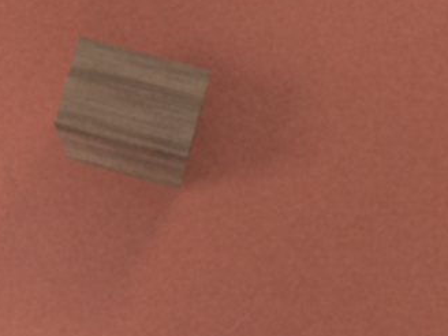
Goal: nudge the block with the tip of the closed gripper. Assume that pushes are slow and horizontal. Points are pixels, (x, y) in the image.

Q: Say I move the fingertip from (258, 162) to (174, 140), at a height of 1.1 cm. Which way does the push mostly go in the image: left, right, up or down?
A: left

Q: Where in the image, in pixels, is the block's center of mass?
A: (133, 118)

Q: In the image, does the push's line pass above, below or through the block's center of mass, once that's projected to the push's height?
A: Through it

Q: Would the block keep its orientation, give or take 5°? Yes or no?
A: Yes
